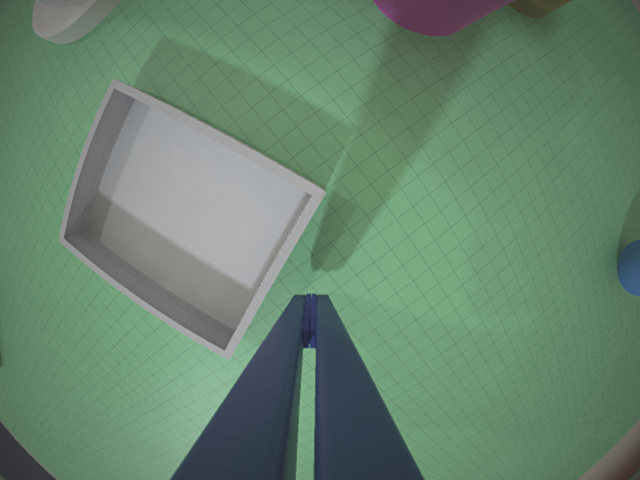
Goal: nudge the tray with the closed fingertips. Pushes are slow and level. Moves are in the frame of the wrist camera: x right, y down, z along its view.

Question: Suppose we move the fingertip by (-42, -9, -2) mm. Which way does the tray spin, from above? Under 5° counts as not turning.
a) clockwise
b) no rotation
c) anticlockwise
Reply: a
